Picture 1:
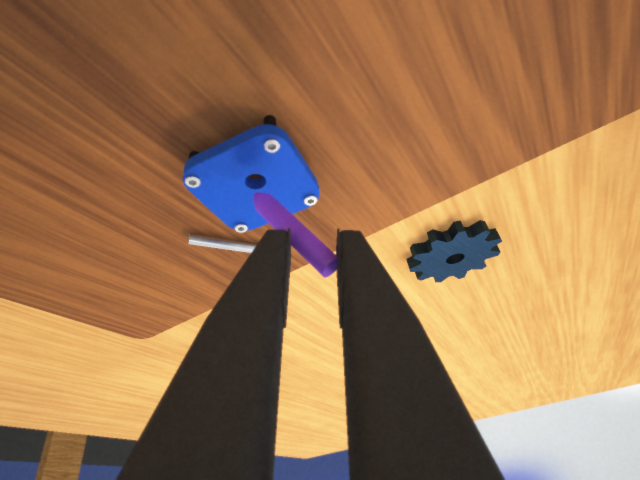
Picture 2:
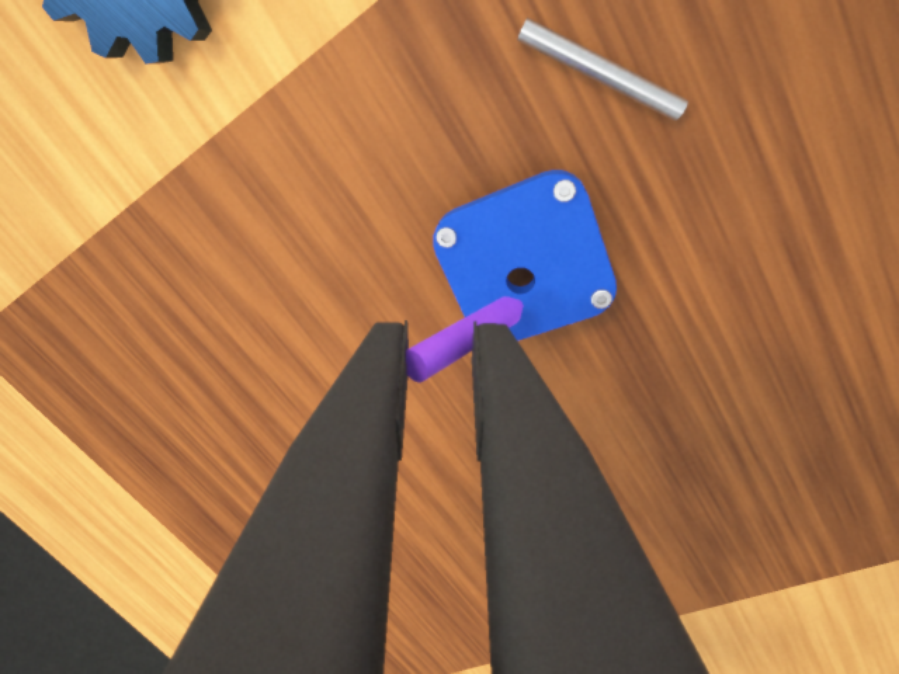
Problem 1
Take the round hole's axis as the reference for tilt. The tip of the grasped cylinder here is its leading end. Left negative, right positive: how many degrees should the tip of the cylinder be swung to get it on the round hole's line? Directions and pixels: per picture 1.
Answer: 33°
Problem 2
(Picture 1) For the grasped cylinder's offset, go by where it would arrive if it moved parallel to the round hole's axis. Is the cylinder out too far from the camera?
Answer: No
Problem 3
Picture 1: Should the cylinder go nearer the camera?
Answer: No
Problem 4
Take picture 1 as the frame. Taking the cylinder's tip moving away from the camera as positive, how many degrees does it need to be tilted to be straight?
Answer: -4°
